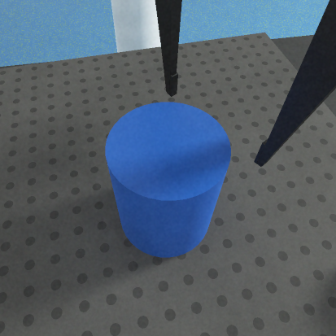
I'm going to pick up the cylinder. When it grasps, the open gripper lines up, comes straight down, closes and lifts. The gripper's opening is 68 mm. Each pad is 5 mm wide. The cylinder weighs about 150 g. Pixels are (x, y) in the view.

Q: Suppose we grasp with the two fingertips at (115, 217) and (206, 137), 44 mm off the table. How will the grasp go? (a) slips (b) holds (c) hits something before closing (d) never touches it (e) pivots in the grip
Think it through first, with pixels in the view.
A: Way in: clear.
The fingers overlap it by 24 mm from their tips.
Width at the pads: 55 mm
Once gripped, the pads press on it head-on.
Weight: about 150 g
Center of mass: (166, 184), 1 mm horizontally from the middle of where it's gripped
The pads can hold that.
Answer: b
